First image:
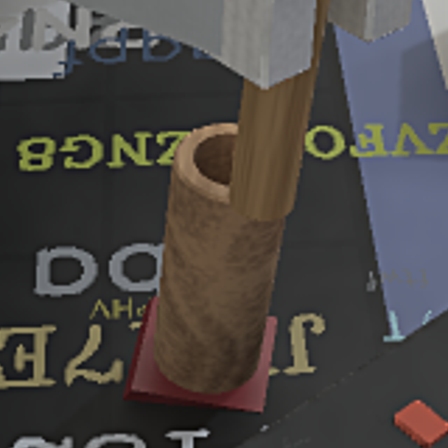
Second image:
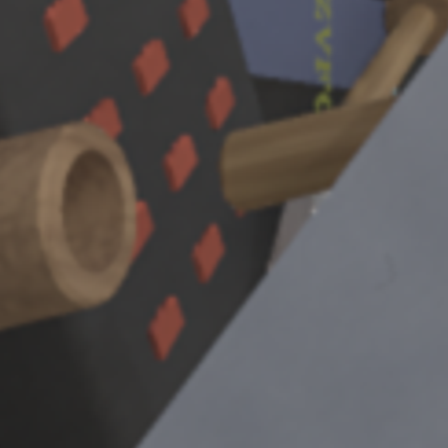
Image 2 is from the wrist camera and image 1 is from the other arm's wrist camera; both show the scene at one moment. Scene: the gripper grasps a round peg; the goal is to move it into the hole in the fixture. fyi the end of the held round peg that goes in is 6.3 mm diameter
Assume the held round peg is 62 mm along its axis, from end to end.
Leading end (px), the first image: (260, 201)
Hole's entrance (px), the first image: (234, 159)
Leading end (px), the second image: (234, 172)
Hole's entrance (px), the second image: (94, 210)
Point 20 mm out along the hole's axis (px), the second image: (368, 144)
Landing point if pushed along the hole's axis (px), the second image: (172, 187)
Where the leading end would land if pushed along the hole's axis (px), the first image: (254, 240)

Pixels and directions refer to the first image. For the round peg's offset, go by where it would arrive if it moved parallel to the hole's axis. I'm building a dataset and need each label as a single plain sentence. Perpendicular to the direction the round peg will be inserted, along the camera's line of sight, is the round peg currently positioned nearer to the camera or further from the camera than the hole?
It is positioned nearer to the camera.

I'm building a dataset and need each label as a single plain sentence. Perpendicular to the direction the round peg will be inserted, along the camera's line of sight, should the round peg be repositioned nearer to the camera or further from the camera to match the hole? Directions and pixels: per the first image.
It should be repositioned further from the camera.
